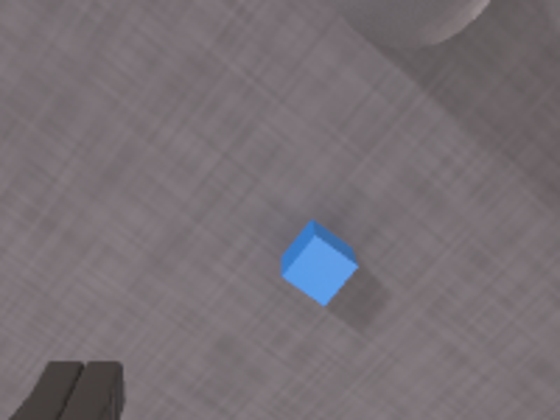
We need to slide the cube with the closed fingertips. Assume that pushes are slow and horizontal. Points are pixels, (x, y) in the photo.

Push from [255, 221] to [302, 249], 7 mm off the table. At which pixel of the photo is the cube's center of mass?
[318, 261]

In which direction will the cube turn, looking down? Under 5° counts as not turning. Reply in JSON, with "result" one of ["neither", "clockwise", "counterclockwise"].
{"result": "neither"}
